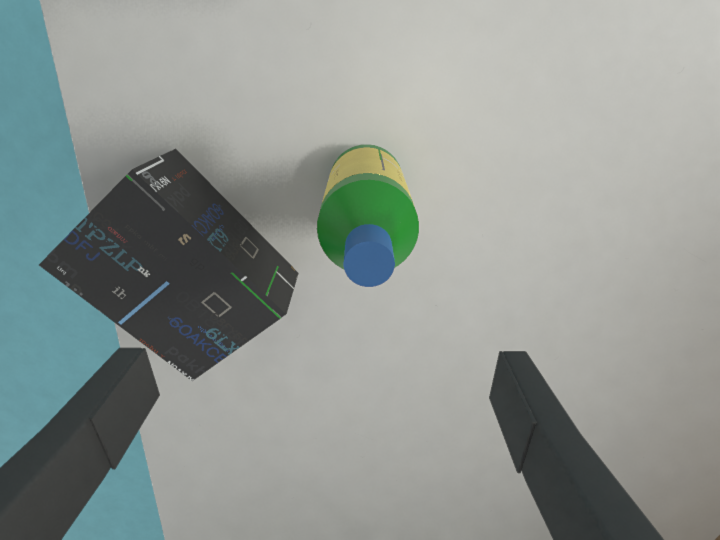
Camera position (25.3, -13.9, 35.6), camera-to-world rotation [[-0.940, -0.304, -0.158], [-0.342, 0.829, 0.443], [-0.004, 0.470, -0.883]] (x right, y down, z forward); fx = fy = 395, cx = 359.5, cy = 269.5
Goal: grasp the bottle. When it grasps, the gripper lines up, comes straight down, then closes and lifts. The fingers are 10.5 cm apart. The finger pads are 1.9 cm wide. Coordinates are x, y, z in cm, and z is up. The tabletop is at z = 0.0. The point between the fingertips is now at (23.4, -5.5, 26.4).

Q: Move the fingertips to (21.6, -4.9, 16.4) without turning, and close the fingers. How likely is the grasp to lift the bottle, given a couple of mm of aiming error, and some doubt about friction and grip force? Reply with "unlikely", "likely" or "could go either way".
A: could go either way

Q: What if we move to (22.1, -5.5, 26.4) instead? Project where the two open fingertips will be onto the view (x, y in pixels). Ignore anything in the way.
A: (196, 383) and (531, 386)
